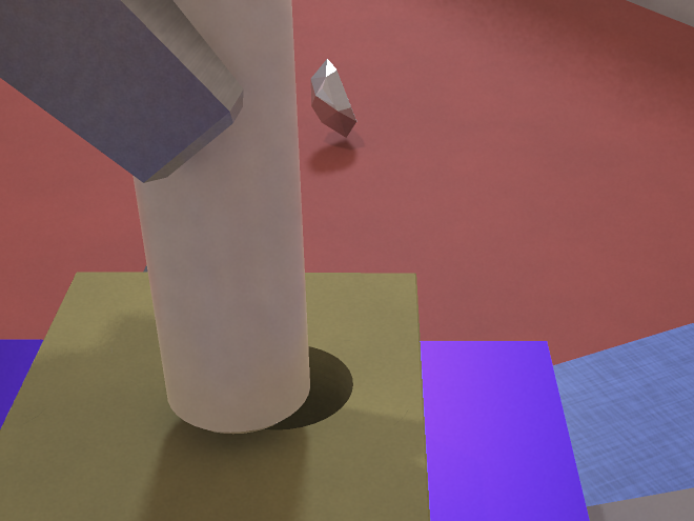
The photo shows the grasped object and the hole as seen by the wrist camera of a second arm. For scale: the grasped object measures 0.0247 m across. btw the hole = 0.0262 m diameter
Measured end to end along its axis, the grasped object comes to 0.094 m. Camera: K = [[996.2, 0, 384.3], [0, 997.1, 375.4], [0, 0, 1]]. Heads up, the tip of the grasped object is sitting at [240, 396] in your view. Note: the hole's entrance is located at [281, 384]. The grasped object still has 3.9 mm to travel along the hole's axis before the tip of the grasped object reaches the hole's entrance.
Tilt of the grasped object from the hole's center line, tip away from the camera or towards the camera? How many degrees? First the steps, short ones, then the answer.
If it were straight, the grasped object would be seen about 53° from end-on
It's seen about 53° from end-on
Its tail end leans 53 - 53 = 0°
=> 0 degrees
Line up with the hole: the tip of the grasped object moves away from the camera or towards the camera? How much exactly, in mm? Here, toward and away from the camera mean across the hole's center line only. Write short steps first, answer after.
Tip at [240, 396], hole at [281, 384]
Gap along the axis ≈ 3.9 mm
Pushed straight in, it lands at [241, 413]
Its miss has a component of 25.3 px towards the camera
Scale that way ≈ 3.36 px/mm
Offset = 25.3 / 3.36 = 7.5 mm
=> 7.5 mm away
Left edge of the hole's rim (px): [210, 390]
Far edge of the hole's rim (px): [277, 344]
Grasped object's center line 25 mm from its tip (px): [227, 271]
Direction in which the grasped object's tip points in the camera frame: [-0.01, 0.81, 0.59]
